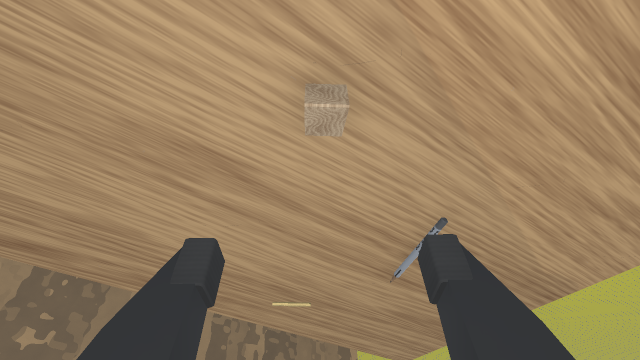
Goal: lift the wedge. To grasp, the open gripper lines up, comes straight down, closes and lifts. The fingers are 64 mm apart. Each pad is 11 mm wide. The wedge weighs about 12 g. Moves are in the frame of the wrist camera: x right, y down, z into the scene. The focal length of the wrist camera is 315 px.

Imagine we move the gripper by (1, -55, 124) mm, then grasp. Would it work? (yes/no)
no
